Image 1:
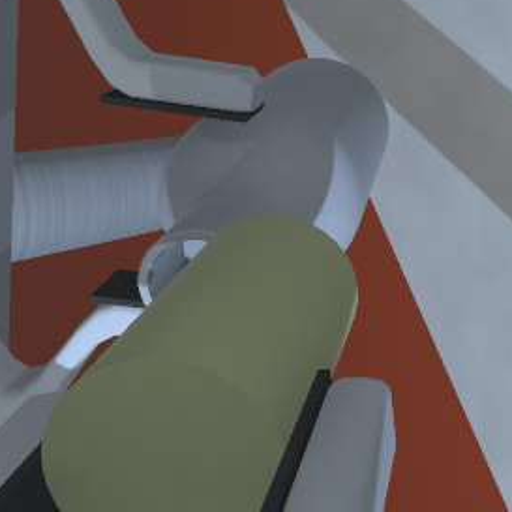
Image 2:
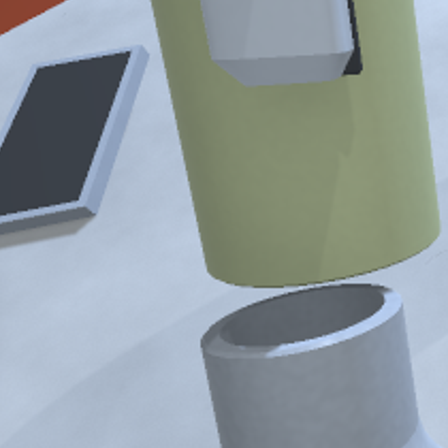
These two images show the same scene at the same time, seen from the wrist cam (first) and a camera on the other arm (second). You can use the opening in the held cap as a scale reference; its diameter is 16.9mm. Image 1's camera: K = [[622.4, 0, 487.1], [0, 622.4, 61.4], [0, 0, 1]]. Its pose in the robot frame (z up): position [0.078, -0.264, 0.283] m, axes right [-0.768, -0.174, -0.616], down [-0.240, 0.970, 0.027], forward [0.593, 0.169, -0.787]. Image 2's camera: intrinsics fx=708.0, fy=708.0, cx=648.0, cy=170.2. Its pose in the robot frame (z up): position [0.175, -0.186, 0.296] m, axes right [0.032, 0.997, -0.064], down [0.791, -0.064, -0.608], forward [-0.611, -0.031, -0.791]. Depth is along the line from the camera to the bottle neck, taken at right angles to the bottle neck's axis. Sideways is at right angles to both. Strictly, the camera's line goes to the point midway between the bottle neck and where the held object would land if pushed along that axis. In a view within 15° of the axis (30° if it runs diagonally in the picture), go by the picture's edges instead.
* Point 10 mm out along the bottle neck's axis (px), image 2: (285, 195)
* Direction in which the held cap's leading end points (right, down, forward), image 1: [0.01, -0.20, 0.98]
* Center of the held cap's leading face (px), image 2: (330, 246)
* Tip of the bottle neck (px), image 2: (306, 314)
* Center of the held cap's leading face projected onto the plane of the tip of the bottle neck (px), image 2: (335, 273)

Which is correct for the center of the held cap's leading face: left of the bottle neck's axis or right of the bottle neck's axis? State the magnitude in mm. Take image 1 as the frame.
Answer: 9 mm right
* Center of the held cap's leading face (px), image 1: (276, 289)
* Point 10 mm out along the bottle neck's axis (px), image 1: (160, 331)
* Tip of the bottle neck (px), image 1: (196, 284)
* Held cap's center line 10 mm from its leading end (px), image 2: (314, 144)
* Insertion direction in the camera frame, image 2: [0.07, 0.98, 0.19]

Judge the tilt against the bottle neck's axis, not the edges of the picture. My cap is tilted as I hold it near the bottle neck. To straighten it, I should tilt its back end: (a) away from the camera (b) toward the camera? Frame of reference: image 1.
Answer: b

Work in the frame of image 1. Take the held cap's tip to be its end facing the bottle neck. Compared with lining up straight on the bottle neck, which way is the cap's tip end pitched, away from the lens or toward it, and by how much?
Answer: Toward the lens, 3°
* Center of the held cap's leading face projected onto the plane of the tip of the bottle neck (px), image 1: (282, 278)

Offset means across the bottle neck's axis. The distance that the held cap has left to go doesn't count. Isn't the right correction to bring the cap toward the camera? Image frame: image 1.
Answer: No

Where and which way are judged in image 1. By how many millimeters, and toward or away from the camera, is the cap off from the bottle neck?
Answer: 7 mm toward the camera.

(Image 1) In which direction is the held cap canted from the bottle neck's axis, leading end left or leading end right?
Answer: Right

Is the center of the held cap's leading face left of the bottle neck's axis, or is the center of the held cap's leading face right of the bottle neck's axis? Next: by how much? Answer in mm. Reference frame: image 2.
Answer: 3 mm right

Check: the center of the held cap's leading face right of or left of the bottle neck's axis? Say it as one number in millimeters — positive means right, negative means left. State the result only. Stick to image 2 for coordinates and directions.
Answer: 3
